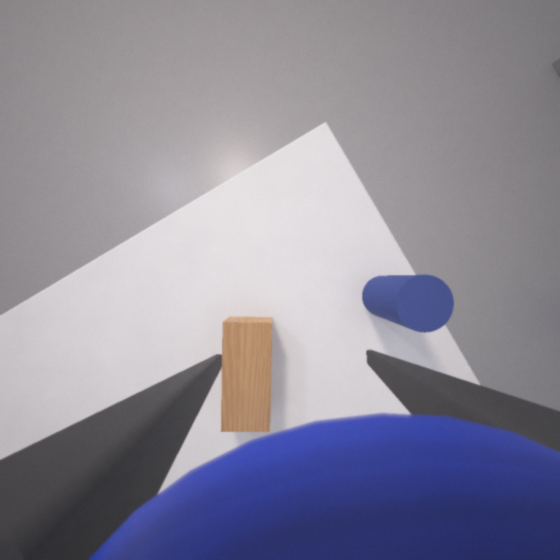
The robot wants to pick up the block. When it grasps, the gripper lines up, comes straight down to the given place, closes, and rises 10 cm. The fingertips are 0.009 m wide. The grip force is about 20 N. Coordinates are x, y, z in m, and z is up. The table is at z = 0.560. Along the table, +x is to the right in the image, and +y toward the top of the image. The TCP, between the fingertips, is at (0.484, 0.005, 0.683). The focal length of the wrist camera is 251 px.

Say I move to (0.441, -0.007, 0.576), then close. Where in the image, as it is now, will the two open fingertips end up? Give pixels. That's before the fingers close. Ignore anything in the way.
(203, 338) and (290, 335)

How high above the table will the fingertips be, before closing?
0.016 m

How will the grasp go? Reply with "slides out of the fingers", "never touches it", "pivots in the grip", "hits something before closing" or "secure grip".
secure grip
